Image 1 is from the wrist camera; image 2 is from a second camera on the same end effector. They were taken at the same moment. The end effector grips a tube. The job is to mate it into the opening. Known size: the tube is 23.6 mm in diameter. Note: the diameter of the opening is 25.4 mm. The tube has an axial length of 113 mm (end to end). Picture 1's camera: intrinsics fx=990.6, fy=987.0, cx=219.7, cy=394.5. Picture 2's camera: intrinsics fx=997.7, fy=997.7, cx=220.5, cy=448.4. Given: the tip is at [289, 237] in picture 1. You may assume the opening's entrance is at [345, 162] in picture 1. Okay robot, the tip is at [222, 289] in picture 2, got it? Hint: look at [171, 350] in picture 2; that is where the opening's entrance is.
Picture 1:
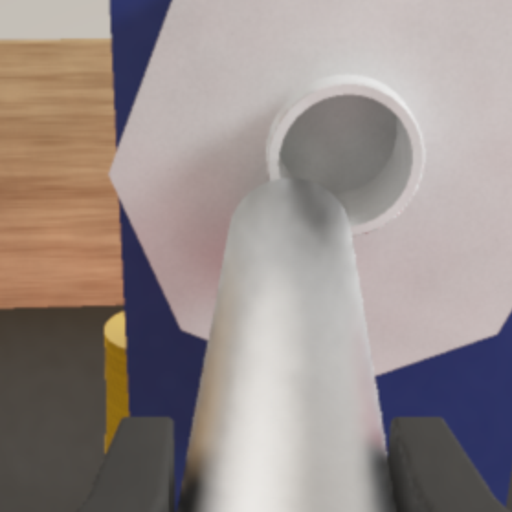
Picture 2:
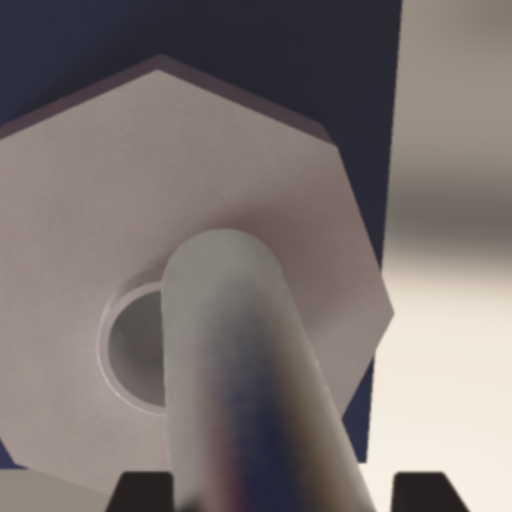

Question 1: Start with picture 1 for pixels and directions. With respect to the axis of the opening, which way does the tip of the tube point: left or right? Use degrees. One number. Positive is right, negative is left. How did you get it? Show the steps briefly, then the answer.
Tip at [289, 237]
50 mm back along its center line: [288, 345]
If it were straight, that would be at [299, 345]
The difference has a component of 11.1 px left
At about 6.76 px/mm, that's 11.1 / 6.76 = 1.6 mm
Its back end leans asin(1.6 / 50) = 2° that way, so its tip points right
So: 2
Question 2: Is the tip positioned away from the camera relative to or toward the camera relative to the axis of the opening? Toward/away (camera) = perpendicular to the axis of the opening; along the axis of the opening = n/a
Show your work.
Picture 1: tip at [289, 237], opening at [345, 162]
Picture 2: tip at [222, 289], opening at [171, 350]
Let g be the gap along the axis, d the offset away from picture 1's camera, and s the offset to the right in picture 1
s ≈ -13.1 mm
In picture 1 it looks 9.9 mm out along the axis: 0.26 g + 0.96 d + 0.12 s = 9.9
In picture 2 it looks -11.9 mm out along the axis: 0.37 g - 0.89 d + 0.26 s = -11.9
Solving: g = 3.5 mm, d = 11.0 mm
So: away
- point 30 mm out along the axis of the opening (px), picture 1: [360, 209]
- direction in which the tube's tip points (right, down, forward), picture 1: [0.07, -0.46, 0.88]
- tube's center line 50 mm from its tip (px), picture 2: [245, 397]
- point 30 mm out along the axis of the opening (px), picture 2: [168, 414]
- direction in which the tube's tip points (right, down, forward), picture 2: [-0.07, -0.46, 0.89]
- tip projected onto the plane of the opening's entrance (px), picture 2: [222, 283]
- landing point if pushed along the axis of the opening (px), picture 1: [288, 232]
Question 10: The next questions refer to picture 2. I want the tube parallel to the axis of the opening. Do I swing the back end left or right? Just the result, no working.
left
